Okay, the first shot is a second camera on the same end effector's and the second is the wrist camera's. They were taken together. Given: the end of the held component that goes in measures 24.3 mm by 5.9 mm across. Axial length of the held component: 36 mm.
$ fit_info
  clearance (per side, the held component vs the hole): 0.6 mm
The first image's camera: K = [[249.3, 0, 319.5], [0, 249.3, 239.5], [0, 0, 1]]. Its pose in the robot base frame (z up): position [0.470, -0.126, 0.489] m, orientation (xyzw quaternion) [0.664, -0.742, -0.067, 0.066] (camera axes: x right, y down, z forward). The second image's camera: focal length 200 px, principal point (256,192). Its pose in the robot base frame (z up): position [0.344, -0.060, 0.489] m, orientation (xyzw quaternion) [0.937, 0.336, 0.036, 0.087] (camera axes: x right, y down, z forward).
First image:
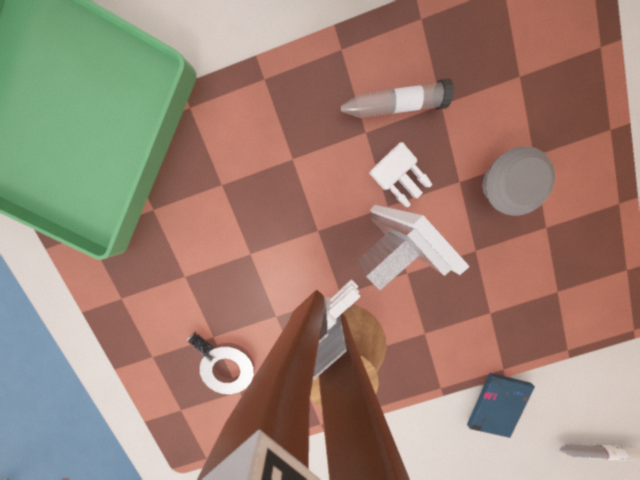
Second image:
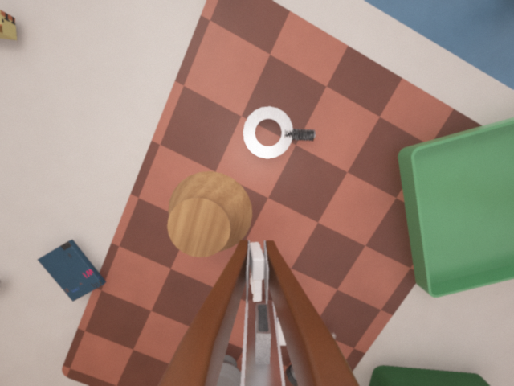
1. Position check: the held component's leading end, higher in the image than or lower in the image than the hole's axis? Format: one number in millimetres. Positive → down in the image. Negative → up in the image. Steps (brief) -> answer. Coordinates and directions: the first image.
Leading end at (355,287), hole at (367,274)
Gap along the axis ≈ 11.8 mm
Pushed straight in, it lands at (370,274)
Its miss has a component of 1.7 px down in the image
Scale that way ≈ 1.81 px/mm
Offset = 1.7 / 1.81 = 0.9 mm
Final answer: 0.9
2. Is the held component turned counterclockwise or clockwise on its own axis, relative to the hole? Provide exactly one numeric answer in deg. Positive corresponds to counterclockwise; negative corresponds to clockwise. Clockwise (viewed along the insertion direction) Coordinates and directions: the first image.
8
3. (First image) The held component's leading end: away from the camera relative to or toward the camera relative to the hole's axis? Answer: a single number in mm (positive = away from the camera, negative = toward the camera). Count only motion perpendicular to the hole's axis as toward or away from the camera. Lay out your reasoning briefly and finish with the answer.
The first image: leading end at (355,287), hole at (367,274)
The second image: leading end at (255,291), hole at (262,316)
Let g be the gap along the axis, d the offset away from the first image's camera, and s the offset downward in the first image
s ≈ 1.0 mm
In the first image it looks 10.7 mm out along the axis: 1.0 g - 0.08 d = 10.7
In the second image it looks 16.6 mm out along the axis: 0.74 g + 0.61 d - 0.29 s = 16.6
Solving: g = 11.8 mm, d = 13.4 mm
Final answer: 13.4
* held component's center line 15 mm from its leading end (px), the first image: (337,303)
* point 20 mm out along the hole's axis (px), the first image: (340,298)
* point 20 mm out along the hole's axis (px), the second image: (263,292)
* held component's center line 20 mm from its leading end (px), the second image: (256,268)
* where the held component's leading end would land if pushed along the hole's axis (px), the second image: (255,304)
